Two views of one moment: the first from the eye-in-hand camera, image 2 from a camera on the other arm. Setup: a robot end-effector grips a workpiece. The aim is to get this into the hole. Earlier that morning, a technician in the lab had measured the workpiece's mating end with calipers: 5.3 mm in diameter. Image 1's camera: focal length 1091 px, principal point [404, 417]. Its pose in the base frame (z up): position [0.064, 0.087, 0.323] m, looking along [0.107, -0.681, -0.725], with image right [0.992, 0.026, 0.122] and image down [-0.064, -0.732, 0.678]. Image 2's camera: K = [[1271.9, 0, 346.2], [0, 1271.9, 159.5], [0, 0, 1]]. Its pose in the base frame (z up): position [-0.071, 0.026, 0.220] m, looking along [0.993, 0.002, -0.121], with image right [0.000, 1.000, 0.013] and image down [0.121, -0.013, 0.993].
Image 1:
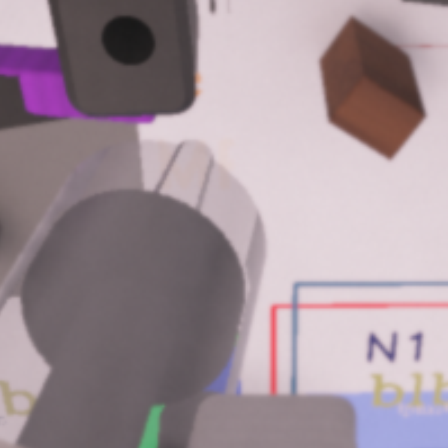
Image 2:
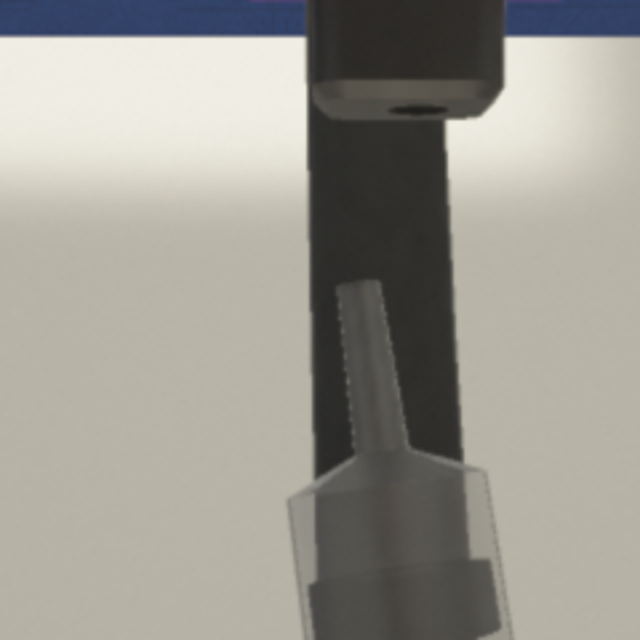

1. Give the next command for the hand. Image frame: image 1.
Swing the workpiece's rear end 9° right and 6° farther from the camera, pivoting on its tip. Shift the workpiece 8.0 mm left and 4.2 mm closer to the camera. Then push it straight in.
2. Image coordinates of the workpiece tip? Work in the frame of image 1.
[194, 158]
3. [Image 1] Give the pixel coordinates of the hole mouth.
[128, 41]
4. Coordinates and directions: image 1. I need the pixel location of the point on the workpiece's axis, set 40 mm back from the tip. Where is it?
[112, 362]
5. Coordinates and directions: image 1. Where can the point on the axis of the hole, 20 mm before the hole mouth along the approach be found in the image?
[116, 129]
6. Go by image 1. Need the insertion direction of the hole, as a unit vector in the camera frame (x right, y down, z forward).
[-0.12, -0.69, 0.72]
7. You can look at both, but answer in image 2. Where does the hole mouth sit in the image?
[418, 110]
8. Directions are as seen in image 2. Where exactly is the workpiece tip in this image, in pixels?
[358, 284]
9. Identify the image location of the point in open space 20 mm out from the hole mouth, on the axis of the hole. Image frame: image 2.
[419, 321]
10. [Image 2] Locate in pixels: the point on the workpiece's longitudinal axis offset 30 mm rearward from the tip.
[403, 599]
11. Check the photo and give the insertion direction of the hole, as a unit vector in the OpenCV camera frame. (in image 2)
[0.00, -0.99, 0.12]
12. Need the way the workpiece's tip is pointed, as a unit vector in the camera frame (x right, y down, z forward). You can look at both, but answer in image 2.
[-0.14, -0.96, 0.24]
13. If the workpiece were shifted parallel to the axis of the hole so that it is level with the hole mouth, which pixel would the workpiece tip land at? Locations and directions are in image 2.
[358, 121]
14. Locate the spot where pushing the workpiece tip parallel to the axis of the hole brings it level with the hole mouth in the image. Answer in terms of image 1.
[196, 86]
